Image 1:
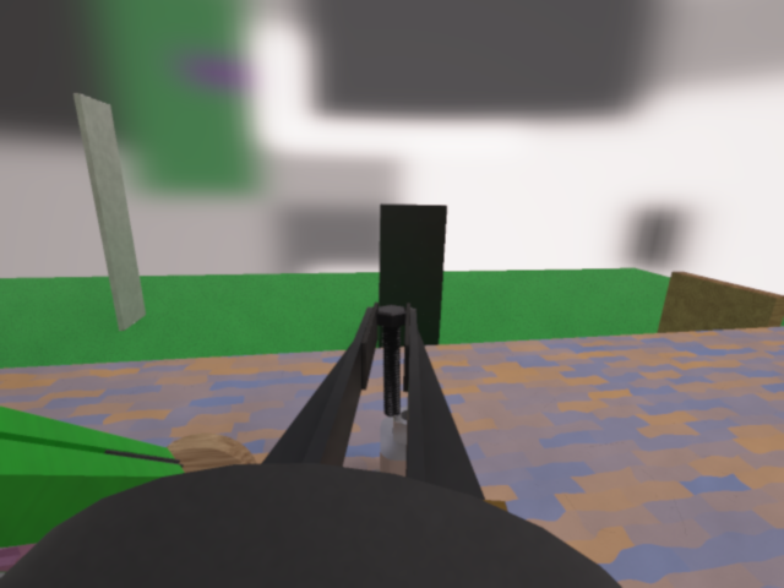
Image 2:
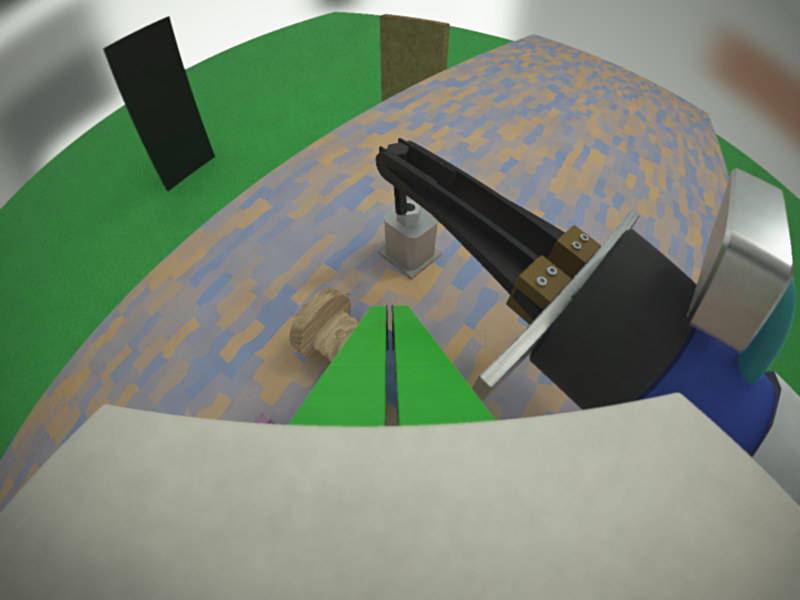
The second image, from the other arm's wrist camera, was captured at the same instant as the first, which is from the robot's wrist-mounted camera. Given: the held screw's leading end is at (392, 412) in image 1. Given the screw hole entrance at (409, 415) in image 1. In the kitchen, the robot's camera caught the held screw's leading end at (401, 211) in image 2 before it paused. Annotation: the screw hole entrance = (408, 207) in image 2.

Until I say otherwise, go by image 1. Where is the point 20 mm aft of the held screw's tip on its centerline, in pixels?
(391, 372)

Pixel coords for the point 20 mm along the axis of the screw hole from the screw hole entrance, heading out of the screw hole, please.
(411, 376)

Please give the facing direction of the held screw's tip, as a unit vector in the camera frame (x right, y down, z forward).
[0.01, 0.97, 0.23]

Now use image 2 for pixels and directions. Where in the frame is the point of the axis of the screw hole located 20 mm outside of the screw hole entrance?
(409, 184)

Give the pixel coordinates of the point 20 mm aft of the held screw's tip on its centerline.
(399, 187)

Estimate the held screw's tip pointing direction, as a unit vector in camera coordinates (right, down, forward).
[0.05, 0.55, 0.83]

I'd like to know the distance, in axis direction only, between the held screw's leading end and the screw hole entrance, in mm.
1.7 mm

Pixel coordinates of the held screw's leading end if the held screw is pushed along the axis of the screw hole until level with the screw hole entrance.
(401, 213)

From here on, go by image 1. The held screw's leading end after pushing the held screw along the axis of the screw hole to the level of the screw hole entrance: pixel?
(392, 416)

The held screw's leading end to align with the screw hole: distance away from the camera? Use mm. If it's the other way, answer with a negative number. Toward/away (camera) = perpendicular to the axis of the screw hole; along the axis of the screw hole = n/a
1.4

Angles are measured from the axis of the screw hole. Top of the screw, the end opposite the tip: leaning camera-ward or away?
Away

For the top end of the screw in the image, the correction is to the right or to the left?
right

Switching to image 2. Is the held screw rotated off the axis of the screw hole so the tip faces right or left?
right

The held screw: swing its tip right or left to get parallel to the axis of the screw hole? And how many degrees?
left, 3°

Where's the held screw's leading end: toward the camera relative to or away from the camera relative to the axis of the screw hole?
toward

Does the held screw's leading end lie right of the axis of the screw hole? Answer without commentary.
no

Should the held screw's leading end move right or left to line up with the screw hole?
right
